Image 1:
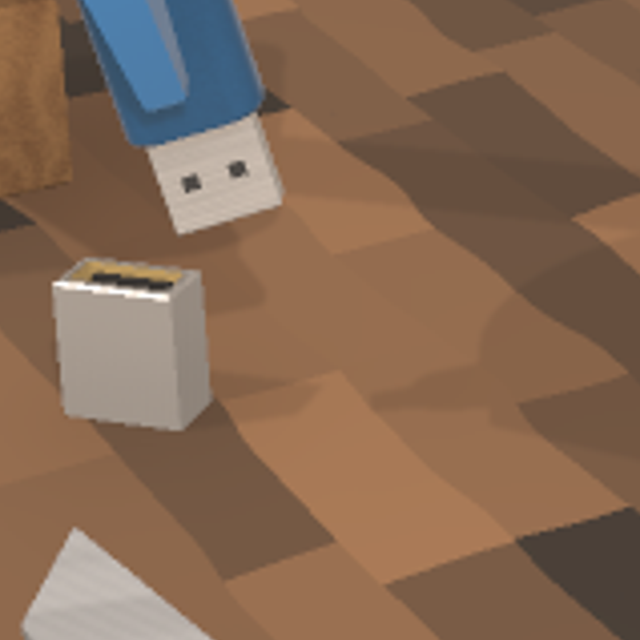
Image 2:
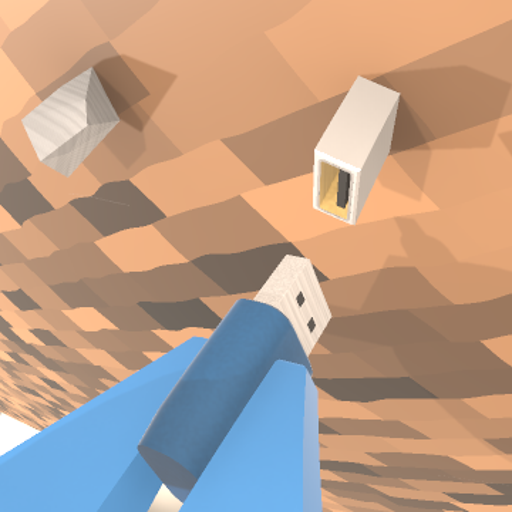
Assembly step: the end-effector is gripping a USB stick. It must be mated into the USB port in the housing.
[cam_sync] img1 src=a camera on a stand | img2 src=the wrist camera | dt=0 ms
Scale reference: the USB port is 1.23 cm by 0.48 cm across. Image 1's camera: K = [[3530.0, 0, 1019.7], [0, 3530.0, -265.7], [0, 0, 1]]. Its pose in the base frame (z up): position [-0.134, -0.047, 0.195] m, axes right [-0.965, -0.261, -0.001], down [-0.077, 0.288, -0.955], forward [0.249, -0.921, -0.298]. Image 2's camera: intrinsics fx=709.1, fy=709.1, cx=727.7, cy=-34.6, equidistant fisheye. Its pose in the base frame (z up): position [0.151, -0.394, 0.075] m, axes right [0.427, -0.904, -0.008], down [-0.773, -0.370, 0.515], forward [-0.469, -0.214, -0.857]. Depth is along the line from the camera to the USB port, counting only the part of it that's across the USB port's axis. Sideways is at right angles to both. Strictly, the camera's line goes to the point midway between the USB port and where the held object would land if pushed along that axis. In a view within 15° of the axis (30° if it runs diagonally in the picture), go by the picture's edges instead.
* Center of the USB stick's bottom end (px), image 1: (231, 213)
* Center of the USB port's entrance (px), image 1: (126, 276)
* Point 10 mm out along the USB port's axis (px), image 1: (120, 195)
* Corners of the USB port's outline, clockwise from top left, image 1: (67, 278), (89, 261), (185, 273), (165, 291)
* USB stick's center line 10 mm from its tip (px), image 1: (203, 134)
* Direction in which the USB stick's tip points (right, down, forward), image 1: [0.24, 0.92, 0.31]
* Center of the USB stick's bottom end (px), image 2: (309, 285)
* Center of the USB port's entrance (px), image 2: (334, 191)
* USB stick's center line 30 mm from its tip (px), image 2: (217, 429)
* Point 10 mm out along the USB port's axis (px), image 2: (308, 243)
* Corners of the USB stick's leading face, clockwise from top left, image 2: (286, 253), (310, 257), (333, 316), (309, 311)
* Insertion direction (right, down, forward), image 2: [0.01, -0.51, 0.86]
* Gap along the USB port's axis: 9.6 mm
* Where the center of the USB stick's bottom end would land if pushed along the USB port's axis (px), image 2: (331, 238)
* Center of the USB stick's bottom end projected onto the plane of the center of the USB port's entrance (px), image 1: (237, 290)
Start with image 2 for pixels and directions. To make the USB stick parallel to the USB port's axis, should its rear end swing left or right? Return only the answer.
Right
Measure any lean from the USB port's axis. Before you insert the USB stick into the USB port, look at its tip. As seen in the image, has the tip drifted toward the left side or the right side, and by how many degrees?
The right side, 8 degrees
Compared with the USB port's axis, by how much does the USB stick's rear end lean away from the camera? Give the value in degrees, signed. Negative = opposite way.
-12
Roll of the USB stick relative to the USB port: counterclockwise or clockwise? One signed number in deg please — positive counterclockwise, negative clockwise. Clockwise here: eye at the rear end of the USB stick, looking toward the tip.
25
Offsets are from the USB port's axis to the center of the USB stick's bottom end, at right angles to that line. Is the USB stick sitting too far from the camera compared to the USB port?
Yes
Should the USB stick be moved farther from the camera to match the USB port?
No
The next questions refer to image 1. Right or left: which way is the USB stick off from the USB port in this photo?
It's off to the right.
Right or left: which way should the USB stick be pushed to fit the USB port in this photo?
It should be pushed to the left.
